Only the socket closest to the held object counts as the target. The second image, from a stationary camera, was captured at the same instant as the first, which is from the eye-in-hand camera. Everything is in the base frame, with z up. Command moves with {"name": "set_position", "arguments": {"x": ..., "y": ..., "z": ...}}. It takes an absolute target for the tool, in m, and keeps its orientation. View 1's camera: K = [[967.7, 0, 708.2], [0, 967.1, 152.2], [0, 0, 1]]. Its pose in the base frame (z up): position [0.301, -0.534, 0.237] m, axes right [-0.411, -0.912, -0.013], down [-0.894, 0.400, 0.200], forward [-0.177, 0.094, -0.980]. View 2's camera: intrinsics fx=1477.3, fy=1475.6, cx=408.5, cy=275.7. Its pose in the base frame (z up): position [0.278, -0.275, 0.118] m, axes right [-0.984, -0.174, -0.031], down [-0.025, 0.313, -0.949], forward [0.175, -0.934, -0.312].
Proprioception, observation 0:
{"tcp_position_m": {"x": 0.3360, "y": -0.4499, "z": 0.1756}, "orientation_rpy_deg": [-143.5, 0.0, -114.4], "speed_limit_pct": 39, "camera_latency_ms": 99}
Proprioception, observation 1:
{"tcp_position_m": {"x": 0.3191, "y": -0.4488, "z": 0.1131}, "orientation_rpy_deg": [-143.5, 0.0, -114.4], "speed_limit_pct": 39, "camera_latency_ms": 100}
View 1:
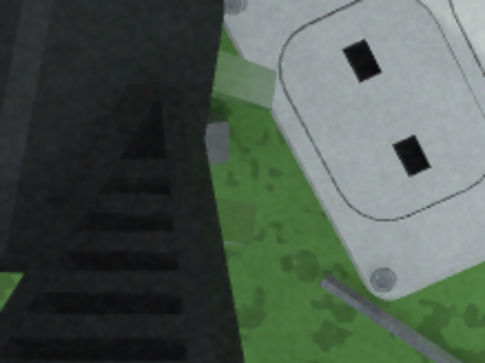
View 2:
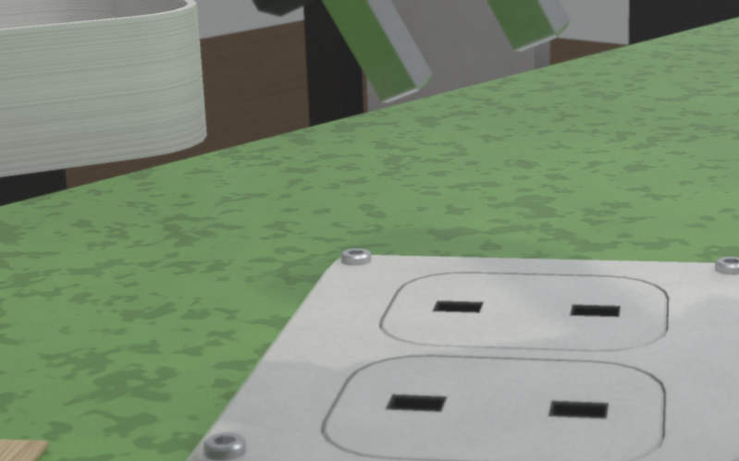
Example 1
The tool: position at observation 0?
{"x": 0.3360, "y": -0.4499, "z": 0.1756}

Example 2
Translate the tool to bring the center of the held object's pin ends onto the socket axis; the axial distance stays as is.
{"name": "set_position", "arguments": {"x": 0.3174, "y": -0.4536, "z": 0.1131}}

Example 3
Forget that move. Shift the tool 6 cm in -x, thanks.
{"name": "set_position", "arguments": {"x": 0.2591, "y": -0.4488, "z": 0.1131}}
